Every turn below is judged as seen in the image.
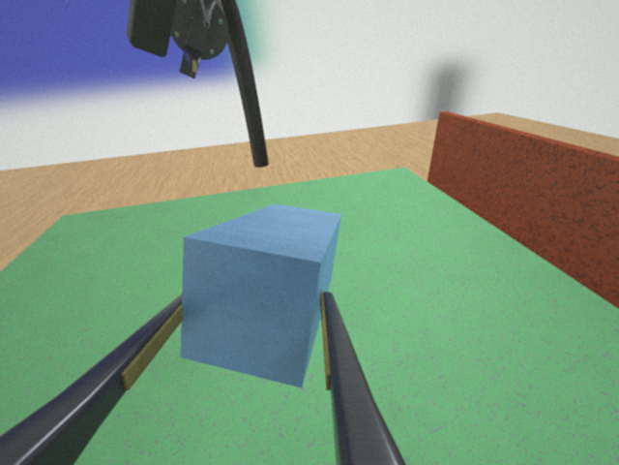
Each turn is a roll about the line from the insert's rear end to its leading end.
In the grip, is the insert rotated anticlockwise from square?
No
